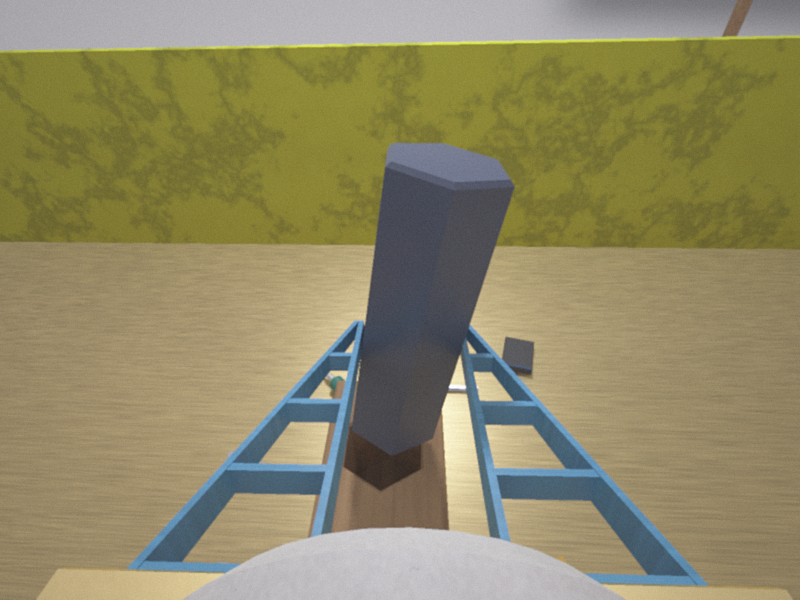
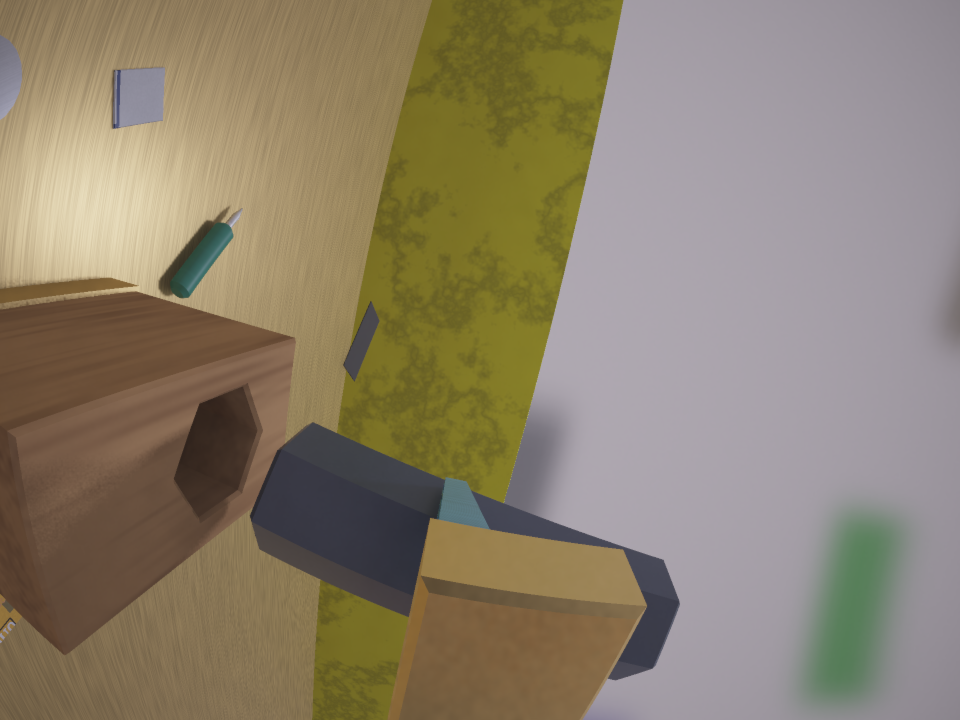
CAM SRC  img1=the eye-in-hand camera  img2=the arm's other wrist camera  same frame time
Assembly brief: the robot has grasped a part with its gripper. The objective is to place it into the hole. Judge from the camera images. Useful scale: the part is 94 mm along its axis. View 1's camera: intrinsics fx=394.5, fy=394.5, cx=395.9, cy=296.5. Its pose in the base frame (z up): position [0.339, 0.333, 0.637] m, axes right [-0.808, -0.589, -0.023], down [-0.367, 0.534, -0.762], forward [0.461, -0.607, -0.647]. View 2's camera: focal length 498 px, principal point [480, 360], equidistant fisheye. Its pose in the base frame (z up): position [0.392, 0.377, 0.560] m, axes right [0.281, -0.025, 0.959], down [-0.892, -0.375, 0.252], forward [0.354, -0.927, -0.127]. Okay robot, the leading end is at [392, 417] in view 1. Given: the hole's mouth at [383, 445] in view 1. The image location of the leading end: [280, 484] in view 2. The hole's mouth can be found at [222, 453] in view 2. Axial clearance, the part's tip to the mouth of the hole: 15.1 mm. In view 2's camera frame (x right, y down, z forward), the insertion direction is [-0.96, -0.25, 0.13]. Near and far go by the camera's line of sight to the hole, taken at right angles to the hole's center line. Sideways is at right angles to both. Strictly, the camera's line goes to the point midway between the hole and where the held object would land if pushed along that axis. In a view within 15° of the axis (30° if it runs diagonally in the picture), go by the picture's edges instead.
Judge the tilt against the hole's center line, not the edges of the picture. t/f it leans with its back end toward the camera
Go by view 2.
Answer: false
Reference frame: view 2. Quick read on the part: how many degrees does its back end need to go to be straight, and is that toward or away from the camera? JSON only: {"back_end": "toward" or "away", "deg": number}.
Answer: {"back_end": "toward", "deg": 10}
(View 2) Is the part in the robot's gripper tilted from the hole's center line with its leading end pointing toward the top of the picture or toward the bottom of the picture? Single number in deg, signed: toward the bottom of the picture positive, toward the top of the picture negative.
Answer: -5
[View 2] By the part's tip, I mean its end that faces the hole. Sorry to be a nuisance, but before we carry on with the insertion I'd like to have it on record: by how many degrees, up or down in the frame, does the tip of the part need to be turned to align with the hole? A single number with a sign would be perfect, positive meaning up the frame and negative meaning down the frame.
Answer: -5°
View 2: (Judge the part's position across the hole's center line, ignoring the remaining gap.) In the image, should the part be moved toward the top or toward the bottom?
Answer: Top
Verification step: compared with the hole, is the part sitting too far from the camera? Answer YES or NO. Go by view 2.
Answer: YES
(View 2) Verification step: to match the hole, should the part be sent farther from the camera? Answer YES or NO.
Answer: NO
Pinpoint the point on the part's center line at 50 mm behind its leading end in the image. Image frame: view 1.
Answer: [416, 309]
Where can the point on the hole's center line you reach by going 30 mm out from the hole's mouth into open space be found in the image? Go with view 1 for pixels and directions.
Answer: [379, 399]
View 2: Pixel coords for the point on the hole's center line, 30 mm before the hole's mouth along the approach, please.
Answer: [333, 497]
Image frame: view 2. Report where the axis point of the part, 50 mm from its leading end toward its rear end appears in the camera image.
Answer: [480, 570]
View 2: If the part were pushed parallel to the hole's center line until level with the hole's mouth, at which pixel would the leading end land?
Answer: [229, 462]
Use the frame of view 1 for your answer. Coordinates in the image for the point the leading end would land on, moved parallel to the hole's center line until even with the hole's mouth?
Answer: [393, 438]
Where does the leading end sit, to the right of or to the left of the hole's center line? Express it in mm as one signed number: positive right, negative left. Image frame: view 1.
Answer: 4.2
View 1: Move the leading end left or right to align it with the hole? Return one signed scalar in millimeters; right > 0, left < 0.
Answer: -4.2
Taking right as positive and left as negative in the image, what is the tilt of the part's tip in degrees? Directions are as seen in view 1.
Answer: -10°
